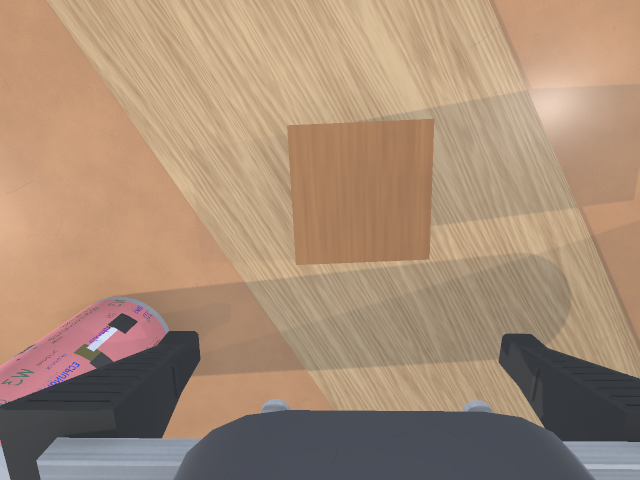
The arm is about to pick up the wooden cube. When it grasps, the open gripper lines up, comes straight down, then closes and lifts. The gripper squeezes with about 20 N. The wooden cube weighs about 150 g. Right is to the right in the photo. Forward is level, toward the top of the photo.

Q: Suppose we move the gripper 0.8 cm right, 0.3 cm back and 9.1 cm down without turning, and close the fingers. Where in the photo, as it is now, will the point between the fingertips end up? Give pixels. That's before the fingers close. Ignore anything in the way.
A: (350, 264)

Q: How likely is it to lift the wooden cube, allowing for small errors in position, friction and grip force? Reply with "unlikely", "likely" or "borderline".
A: unlikely

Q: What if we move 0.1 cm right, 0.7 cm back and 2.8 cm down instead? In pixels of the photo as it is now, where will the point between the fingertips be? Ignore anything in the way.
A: (346, 324)

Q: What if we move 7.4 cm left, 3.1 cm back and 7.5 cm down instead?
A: (199, 322)
